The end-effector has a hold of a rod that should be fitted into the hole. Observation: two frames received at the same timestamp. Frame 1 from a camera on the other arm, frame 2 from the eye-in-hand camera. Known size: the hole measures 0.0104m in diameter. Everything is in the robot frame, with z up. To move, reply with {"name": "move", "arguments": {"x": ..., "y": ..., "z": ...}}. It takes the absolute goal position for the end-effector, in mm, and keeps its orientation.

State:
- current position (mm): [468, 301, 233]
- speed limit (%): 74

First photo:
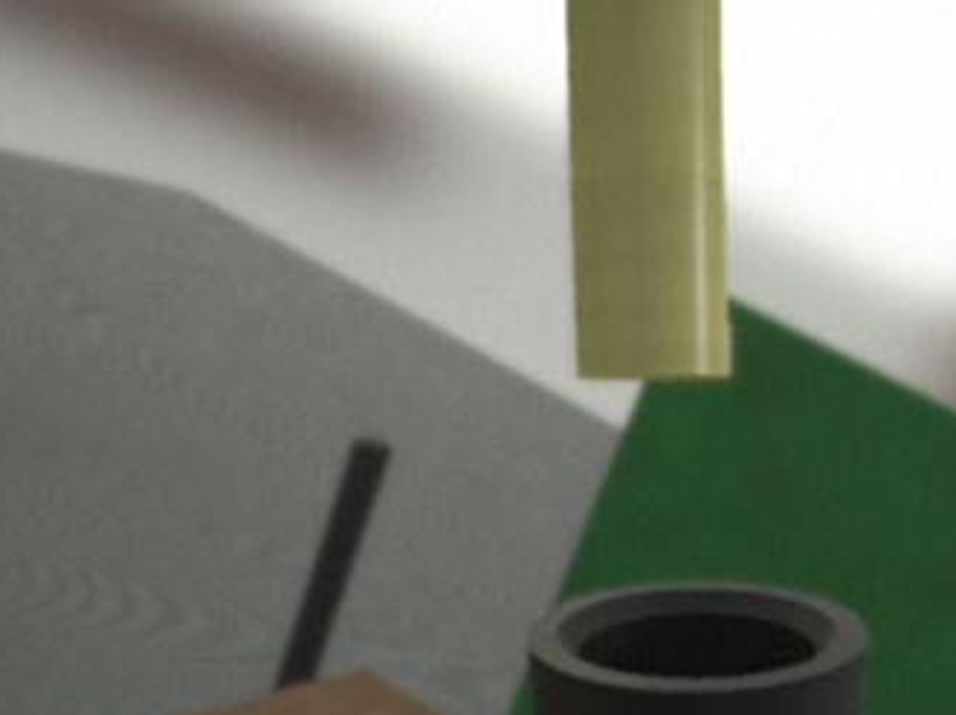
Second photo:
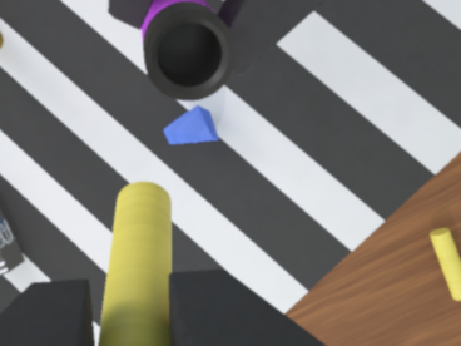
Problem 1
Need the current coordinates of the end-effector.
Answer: [468, 301, 233]

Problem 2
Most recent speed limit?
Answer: 74%
